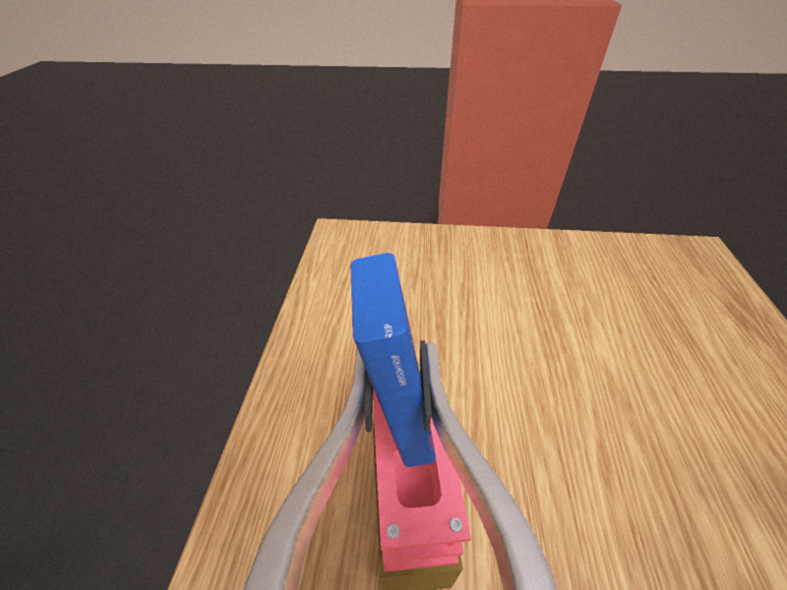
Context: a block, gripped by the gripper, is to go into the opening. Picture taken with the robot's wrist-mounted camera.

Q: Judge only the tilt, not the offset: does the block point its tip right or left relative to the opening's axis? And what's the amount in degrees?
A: Right, 9°
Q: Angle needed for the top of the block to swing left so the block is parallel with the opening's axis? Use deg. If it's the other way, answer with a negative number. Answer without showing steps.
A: -9
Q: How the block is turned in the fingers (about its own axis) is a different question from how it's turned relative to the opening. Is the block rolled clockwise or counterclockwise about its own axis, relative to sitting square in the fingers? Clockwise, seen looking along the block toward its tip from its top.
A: Counterclockwise
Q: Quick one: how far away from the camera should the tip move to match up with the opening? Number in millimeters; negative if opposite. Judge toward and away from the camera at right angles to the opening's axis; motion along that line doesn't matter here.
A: -7
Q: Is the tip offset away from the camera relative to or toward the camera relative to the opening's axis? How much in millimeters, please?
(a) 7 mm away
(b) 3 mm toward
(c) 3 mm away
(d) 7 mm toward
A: a
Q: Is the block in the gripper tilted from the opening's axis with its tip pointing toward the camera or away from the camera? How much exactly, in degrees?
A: Away, 1°
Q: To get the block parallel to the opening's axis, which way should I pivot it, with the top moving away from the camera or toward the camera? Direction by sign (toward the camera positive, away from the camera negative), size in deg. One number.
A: -1
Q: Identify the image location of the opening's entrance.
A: (415, 461)
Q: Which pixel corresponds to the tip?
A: (414, 427)
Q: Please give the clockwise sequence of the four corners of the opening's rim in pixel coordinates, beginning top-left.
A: (390, 423), (429, 420), (443, 504), (398, 509)
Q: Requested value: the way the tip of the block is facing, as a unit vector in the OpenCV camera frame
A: [0.17, 0.69, 0.70]
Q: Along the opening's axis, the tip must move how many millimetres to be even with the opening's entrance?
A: 21 mm
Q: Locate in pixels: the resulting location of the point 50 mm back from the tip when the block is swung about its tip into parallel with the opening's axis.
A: (418, 365)
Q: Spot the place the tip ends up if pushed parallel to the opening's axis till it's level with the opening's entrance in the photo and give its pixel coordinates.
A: (413, 447)
